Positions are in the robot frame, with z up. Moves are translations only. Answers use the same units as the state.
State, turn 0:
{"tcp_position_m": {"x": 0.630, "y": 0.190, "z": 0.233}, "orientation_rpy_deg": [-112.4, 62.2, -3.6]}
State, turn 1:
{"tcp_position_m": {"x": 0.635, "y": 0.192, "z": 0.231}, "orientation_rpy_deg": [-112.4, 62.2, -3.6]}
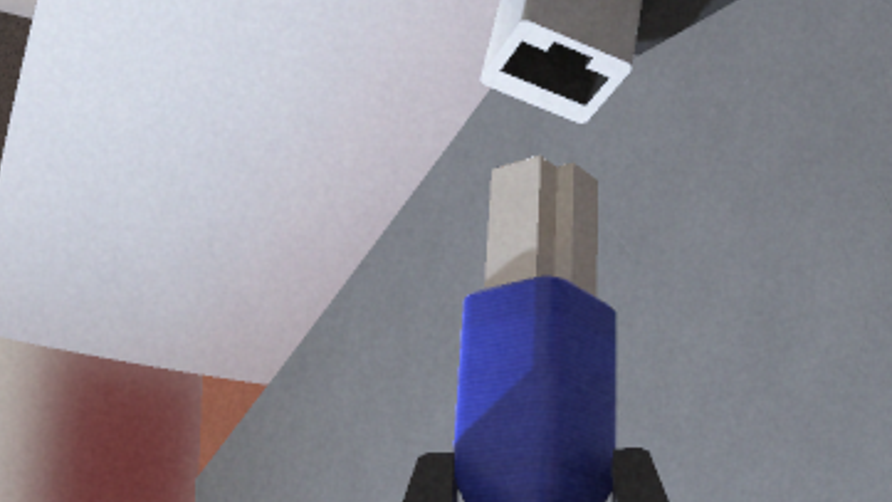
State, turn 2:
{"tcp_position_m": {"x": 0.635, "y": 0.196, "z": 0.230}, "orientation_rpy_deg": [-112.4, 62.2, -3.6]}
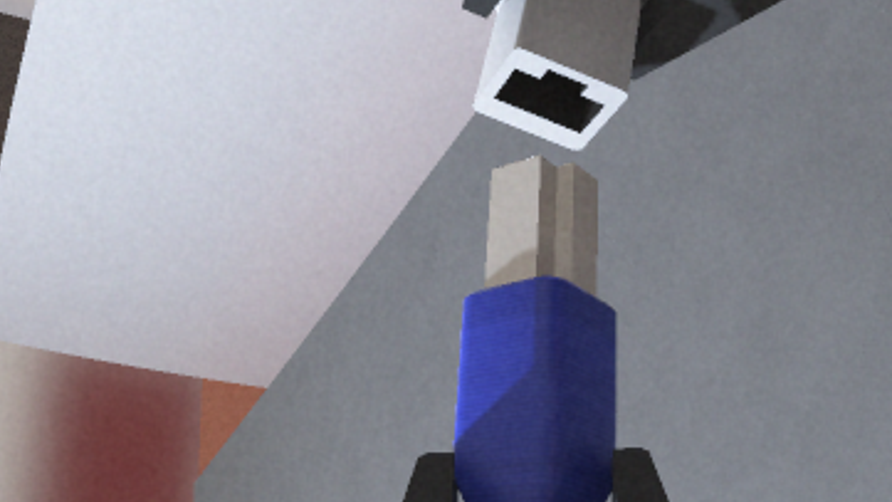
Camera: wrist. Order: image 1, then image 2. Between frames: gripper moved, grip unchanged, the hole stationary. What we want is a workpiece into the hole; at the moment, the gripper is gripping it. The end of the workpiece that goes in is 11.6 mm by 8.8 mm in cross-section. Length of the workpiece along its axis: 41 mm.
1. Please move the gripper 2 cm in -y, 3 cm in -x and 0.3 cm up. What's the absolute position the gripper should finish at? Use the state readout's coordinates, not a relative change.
{"x": 0.605, "y": 0.176, "z": 0.233}

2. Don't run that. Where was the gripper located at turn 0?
{"x": 0.630, "y": 0.190, "z": 0.233}

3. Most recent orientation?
[-112.4, 62.2, -3.6]
